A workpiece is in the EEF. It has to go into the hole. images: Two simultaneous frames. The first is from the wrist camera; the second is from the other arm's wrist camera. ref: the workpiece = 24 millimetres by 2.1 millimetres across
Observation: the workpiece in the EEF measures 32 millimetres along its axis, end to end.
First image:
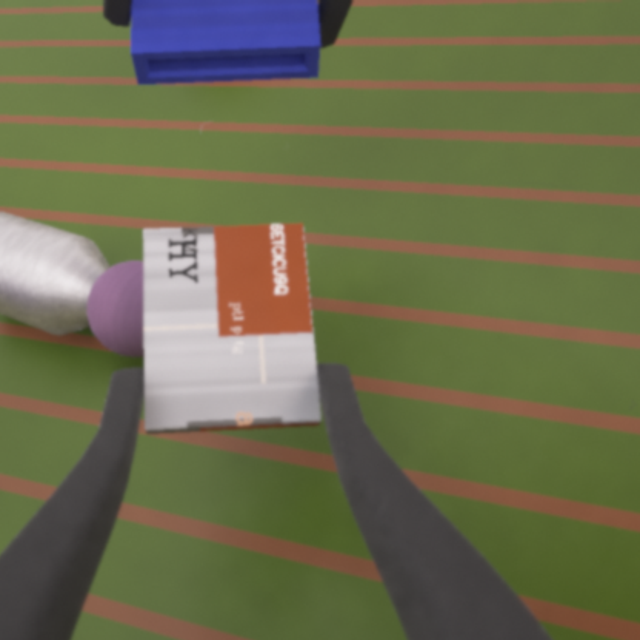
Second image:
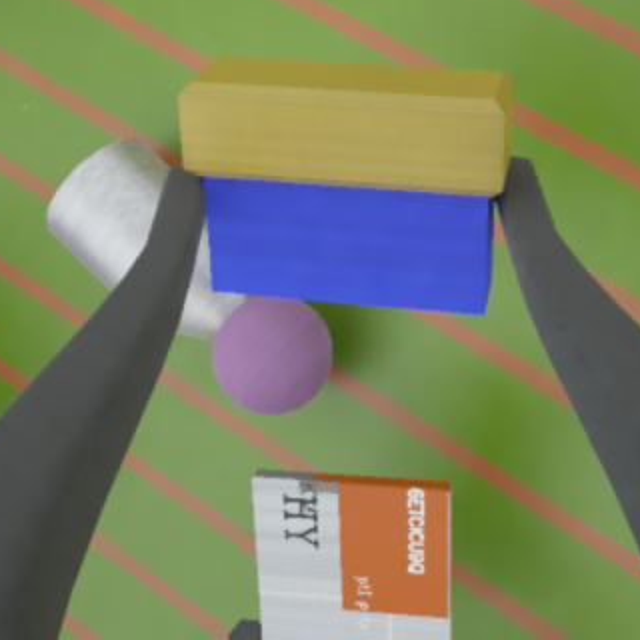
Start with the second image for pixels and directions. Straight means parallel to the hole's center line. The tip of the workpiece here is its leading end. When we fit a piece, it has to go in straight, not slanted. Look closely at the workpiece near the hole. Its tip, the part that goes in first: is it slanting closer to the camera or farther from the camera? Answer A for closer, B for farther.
B
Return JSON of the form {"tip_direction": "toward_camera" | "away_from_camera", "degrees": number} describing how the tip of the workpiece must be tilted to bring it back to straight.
{"tip_direction": "toward_camera", "degrees": 4}
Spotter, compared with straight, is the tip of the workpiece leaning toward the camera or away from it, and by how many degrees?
Away from the camera, 4°
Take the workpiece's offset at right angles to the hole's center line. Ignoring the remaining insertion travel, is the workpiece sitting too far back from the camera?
Yes.
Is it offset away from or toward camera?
Away
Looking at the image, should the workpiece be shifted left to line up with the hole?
No
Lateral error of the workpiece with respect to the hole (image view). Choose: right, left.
Left
